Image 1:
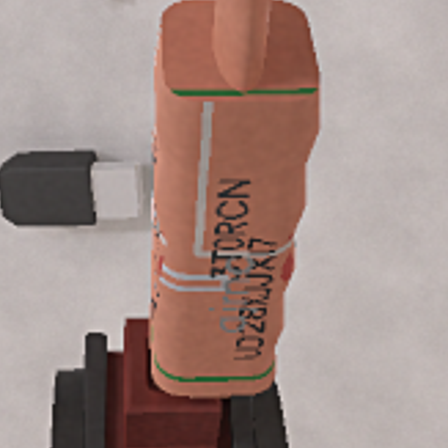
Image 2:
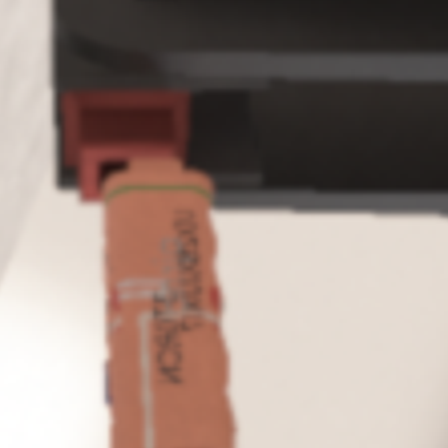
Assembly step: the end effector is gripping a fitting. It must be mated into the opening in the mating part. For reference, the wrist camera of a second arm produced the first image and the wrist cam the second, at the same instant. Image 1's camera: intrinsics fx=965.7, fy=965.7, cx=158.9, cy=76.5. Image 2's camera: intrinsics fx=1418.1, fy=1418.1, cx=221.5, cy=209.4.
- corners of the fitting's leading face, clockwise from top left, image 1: (185, 345), (227, 345), (231, 398), (188, 398)
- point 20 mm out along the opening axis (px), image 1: (186, 195)
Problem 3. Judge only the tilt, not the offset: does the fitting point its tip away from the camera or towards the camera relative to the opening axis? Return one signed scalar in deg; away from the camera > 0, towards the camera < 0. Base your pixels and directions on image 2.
-2
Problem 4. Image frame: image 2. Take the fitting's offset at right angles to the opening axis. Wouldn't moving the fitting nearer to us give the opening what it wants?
No
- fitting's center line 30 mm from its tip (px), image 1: (233, 93)
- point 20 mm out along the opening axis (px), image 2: (129, 340)
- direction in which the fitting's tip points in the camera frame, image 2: [-0.08, -0.71, 0.70]
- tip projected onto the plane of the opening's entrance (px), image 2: (153, 156)
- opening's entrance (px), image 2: (126, 177)
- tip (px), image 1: (208, 371)
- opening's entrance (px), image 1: (171, 360)
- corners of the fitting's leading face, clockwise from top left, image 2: (128, 158), (180, 158), (178, 185), (127, 185)
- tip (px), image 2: (154, 172)
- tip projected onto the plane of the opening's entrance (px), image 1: (206, 386)
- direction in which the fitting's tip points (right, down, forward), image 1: [-0.02, 0.74, 0.67]
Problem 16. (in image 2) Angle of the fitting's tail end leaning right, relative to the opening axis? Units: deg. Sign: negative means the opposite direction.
1
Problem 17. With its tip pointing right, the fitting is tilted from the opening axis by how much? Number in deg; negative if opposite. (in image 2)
-1
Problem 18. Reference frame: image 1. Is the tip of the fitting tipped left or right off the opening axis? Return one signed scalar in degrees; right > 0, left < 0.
1
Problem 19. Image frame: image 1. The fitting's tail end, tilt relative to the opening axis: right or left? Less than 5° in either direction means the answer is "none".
none
